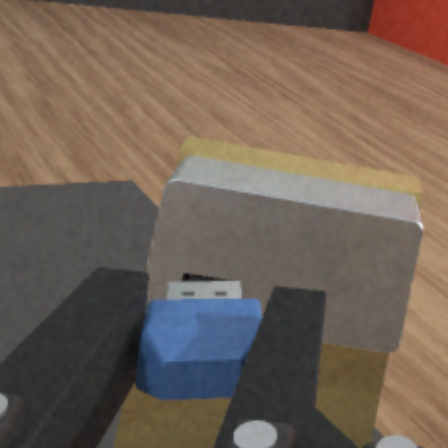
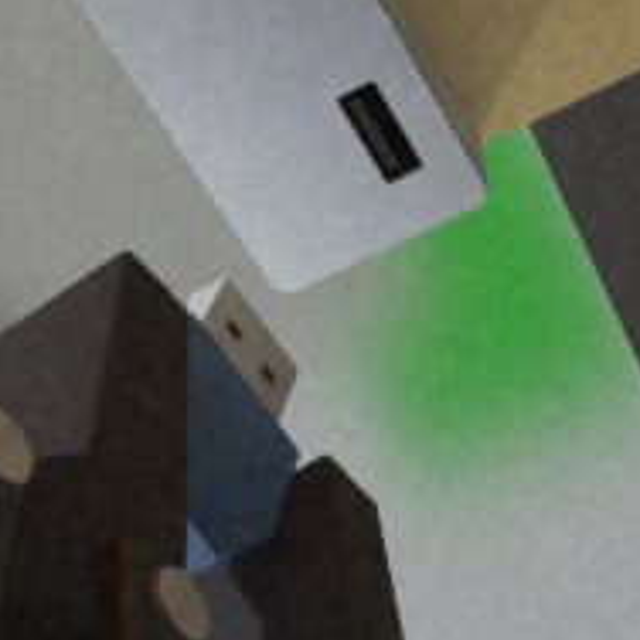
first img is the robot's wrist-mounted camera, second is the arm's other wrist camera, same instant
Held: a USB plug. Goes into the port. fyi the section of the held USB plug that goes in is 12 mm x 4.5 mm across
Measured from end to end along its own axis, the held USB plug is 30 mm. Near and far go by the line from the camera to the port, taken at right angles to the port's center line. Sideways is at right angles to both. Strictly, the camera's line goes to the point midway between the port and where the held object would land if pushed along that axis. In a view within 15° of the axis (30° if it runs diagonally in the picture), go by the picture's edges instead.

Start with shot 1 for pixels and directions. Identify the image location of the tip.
(203, 294)
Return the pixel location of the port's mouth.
(210, 288)
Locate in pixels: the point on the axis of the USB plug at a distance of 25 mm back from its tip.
(200, 363)
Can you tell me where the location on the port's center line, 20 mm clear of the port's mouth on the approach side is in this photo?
(192, 339)
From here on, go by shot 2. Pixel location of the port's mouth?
(380, 133)
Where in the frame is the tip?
(246, 332)
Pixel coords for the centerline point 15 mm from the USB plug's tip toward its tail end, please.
(205, 417)
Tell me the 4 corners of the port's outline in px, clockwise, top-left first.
(334, 98), (373, 79), (425, 167), (387, 185)
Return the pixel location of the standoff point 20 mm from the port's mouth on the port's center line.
(381, 219)
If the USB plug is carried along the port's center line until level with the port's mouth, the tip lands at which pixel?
(267, 179)
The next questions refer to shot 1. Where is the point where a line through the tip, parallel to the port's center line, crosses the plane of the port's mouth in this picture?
(230, 222)
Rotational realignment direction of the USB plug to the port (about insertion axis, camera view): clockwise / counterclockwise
clockwise
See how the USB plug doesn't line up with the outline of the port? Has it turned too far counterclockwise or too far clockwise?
counterclockwise
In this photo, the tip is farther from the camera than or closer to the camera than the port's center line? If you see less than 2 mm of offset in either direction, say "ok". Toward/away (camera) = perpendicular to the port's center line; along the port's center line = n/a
Closer
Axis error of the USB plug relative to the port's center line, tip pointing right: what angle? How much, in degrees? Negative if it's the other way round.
-7
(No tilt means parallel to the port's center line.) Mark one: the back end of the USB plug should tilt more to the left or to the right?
left
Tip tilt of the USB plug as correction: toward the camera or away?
As correction, the tip should be tilted 7° toward the camera.
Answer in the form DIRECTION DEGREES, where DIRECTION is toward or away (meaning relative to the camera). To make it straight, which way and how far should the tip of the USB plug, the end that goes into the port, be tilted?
toward 7
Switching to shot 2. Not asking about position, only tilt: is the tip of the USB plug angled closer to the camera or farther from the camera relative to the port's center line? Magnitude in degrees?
Farther, 3°
